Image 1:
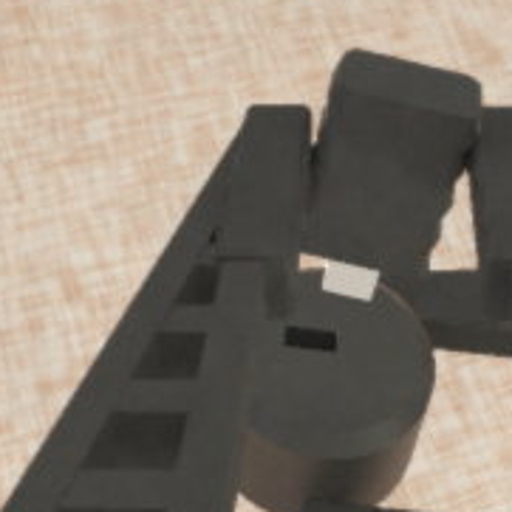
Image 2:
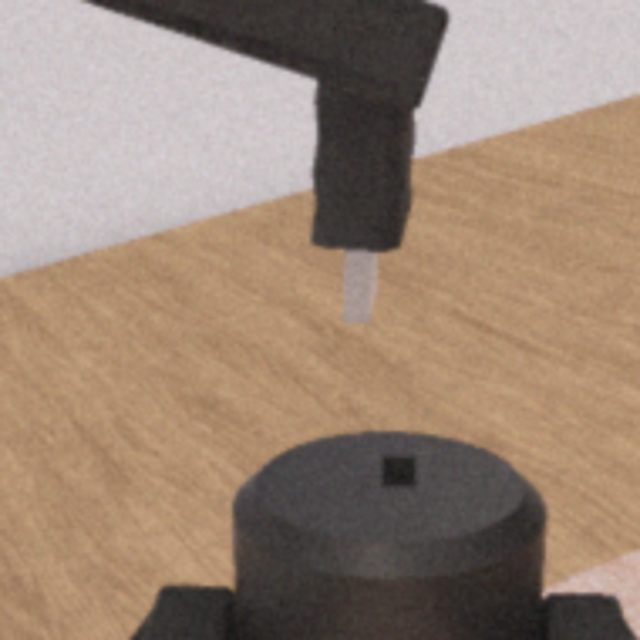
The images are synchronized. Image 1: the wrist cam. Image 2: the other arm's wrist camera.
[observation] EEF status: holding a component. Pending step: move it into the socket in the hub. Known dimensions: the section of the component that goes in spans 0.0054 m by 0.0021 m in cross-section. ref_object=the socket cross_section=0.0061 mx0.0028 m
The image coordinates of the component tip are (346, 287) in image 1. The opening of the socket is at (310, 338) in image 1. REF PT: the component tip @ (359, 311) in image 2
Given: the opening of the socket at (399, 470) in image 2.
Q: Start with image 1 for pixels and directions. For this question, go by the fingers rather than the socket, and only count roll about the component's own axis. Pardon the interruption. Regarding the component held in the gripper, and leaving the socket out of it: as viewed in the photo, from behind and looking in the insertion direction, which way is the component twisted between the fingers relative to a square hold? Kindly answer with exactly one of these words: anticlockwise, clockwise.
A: clockwise

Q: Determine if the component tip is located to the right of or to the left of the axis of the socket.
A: right

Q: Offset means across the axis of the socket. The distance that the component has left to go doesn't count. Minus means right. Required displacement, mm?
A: 2.7 mm

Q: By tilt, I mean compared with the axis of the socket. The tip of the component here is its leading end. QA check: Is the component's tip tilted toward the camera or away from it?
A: The tip is tilted 2° toward the camera.

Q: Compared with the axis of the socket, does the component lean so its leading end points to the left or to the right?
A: left

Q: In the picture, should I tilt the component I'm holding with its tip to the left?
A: No

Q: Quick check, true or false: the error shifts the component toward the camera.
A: True
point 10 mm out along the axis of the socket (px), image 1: (321, 286)
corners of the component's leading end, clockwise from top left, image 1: (324, 274), (372, 286), (369, 301), (321, 289)
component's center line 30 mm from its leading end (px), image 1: (410, 86)
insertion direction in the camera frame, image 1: [-0.16, 0.78, 0.60]
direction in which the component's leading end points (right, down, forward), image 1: [-0.22, 0.79, 0.57]
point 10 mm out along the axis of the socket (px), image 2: (401, 357)
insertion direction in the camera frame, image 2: [-0.01, 0.93, 0.36]
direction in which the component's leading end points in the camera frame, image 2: [-0.04, 0.91, 0.41]
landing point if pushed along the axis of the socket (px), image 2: (357, 481)
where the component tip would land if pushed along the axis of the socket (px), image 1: (328, 366)

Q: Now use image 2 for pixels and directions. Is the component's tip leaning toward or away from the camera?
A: It's leaning away from the camera.

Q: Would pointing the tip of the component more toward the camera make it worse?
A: No
